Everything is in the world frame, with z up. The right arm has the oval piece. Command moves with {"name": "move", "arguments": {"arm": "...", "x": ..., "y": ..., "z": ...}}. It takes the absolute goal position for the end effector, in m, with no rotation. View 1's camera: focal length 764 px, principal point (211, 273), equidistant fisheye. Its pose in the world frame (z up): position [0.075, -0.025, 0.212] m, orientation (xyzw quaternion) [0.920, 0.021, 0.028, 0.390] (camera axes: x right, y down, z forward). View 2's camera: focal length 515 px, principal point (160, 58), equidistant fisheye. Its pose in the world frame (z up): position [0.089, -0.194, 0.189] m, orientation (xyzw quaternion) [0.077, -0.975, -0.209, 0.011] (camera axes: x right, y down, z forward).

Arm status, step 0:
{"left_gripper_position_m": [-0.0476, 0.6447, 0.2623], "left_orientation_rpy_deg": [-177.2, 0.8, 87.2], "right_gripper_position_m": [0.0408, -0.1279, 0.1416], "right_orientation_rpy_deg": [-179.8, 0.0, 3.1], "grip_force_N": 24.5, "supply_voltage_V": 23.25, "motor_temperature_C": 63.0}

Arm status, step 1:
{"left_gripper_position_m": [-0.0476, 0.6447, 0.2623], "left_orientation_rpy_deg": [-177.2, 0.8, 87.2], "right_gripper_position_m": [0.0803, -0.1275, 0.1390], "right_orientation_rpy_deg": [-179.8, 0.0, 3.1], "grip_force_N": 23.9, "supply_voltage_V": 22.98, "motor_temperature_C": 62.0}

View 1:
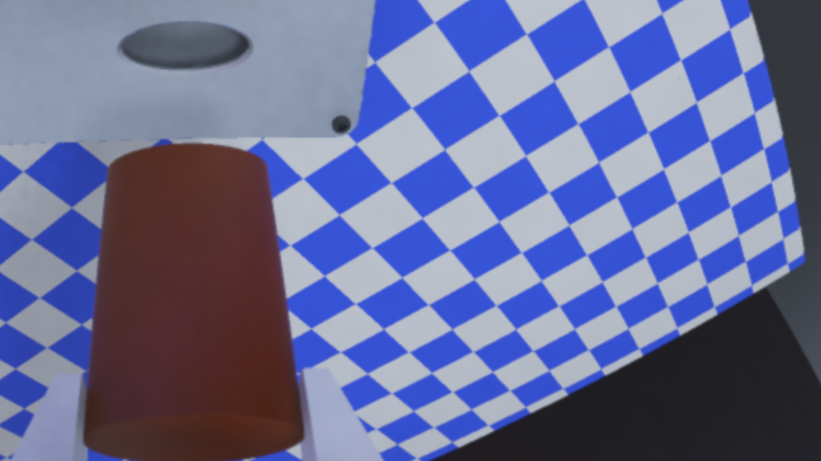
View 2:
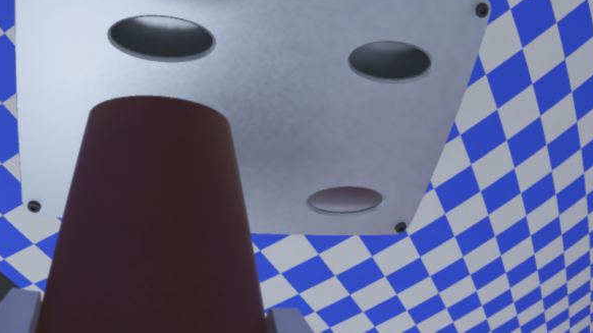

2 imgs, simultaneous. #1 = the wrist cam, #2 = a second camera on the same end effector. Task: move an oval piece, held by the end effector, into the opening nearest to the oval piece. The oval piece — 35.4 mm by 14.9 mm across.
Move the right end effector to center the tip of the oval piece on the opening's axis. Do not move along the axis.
{"name": "move", "arguments": {"arm": "right", "x": 0.0803, "y": -0.1275, "z": 0.1390}}
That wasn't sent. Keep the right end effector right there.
{"name": "move", "arguments": {"arm": "right", "x": 0.0803, "y": -0.1275, "z": 0.1390}}
